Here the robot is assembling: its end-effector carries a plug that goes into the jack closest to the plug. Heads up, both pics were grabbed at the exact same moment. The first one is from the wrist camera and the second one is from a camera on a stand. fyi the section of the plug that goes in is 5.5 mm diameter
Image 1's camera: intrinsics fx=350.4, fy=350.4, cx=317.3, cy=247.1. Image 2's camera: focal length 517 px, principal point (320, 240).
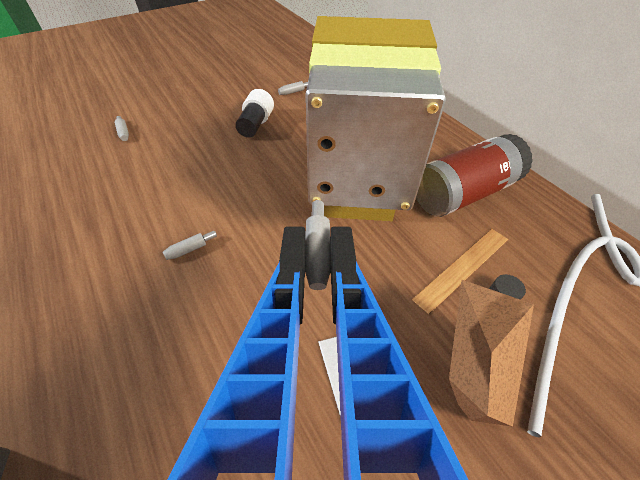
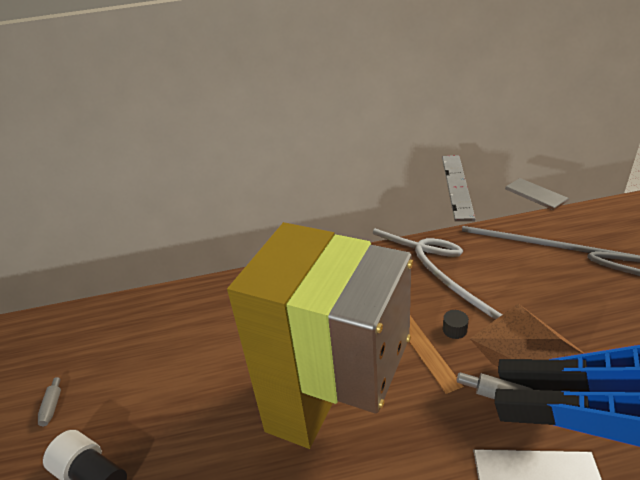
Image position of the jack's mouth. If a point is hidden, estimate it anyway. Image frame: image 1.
(326, 144)
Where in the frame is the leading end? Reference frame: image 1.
(317, 202)
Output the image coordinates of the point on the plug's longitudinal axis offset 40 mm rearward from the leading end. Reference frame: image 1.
(317, 281)
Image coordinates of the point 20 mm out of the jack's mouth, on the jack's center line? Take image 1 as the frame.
(323, 168)
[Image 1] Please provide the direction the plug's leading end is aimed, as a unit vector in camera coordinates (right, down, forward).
[0.00, -0.86, 0.52]
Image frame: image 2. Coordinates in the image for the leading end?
(457, 377)
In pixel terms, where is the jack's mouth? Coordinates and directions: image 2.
(382, 350)
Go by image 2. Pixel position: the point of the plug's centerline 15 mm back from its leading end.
(486, 385)
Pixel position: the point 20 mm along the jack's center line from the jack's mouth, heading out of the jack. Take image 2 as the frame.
(418, 360)
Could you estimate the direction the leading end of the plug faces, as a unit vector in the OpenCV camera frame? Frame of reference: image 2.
[-0.94, -0.24, 0.25]
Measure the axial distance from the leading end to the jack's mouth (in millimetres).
41 mm
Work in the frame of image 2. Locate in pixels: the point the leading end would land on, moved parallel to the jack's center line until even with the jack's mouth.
(381, 355)
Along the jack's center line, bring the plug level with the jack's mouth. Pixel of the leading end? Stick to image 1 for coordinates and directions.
(324, 148)
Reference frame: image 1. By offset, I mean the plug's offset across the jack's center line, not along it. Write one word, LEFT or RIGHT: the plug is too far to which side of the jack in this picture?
LEFT
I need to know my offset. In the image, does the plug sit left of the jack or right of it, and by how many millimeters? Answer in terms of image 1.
Left of it, 1 mm
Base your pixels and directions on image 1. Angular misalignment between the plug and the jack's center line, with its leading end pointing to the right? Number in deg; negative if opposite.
-5
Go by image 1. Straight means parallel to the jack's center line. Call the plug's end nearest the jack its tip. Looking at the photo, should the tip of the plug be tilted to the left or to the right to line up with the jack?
To the right.
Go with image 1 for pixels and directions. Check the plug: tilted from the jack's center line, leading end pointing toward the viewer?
Yes
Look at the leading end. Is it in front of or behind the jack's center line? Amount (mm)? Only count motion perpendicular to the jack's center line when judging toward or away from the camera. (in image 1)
Behind, 3 mm
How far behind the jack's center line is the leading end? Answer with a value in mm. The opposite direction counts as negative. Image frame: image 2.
1
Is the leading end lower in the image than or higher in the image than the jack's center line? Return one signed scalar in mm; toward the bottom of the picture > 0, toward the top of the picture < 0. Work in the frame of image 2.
3
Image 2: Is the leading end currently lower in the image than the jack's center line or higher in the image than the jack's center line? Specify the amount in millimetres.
Lower, 3 mm
